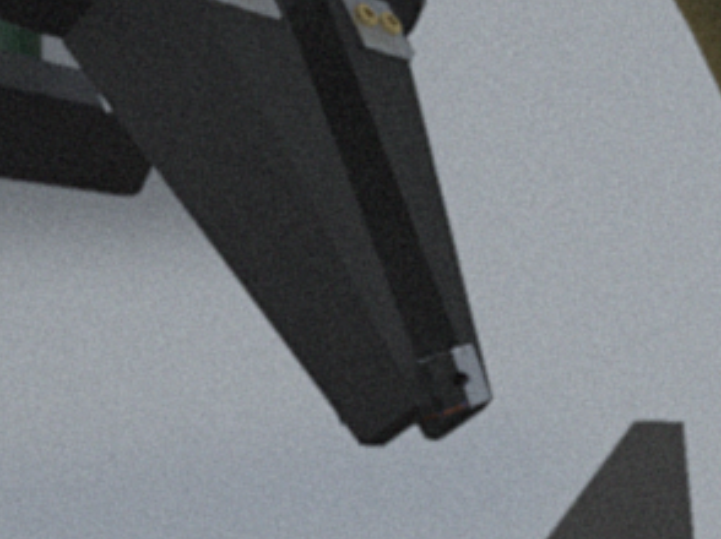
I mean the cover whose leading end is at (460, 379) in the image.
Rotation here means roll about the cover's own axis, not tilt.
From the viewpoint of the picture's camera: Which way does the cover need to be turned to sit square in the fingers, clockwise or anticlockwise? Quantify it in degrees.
Clockwise, 11°
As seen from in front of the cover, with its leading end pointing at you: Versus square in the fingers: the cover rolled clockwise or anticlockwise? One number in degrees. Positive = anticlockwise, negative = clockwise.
11
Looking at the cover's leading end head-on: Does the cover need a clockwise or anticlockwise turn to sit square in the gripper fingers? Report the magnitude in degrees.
Clockwise, 11°
